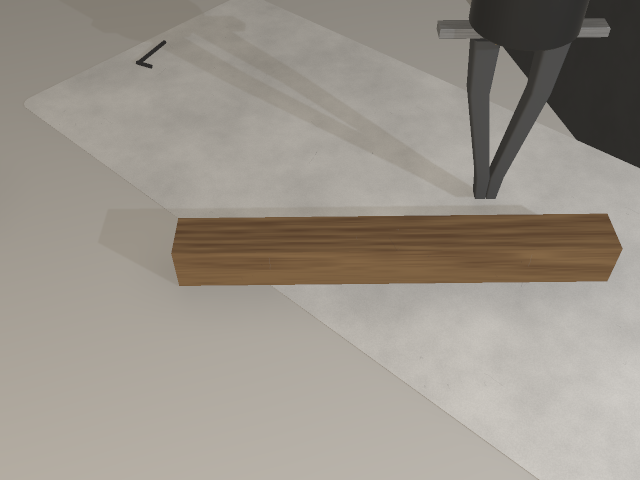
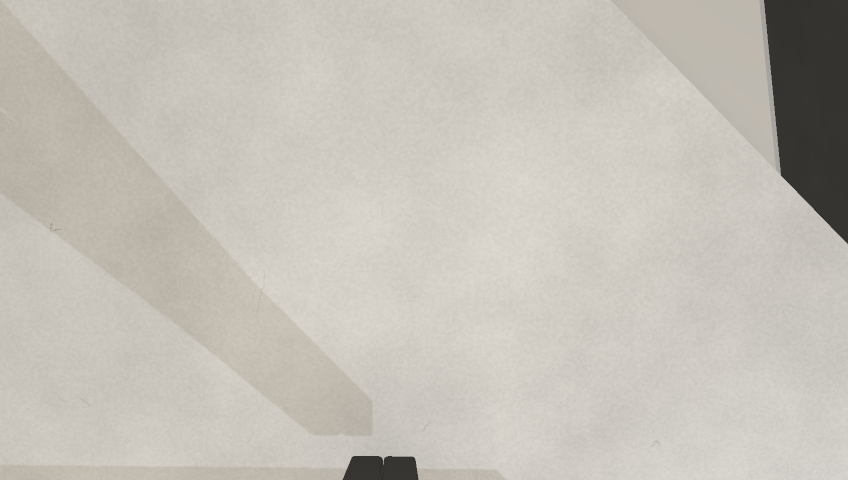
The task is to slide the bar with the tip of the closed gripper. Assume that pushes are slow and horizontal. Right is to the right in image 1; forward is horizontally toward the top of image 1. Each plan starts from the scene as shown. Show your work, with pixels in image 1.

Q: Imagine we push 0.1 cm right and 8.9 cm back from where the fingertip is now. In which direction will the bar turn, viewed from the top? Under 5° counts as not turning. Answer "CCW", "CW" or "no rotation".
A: Center of mass: [392, 249]
Path: [484, 194] to [510, 295]
Looking along the push, its line passes 6.8 cm left of the center of mass.
Pushing on the left turns it clockwise.
Answer: CW

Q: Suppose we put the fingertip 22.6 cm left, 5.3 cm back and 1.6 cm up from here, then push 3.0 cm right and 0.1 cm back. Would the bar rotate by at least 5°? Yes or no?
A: Center of mass: [392, 249]
Path: [139, 235] to [187, 236]
Looking along the push, its line passes 0.1 cm left of the center of mass.
That leaves almost no lever to turn it.
Answer: No

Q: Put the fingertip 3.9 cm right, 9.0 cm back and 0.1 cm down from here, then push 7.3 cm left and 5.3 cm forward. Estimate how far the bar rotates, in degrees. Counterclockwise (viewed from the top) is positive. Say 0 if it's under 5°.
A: Center of mass: [392, 249]
Path: [574, 296] to [441, 234]
Looking along the push, its line passes 3.7 cm right of the center of mass.
Pushing on the right turns it counterclockwise.
Answer: 19

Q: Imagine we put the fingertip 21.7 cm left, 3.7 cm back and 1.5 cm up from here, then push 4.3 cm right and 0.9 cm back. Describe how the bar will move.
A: Center of mass: [392, 249]
Path: [157, 218] to [223, 228]
Looking along the push, its line passes 1.0 cm right of the center of mass.
The fingertip meets that side 47° from head-on, so it slides along it, and the force ends up near the center of mass.
Answer: It slides along with almost no turn.
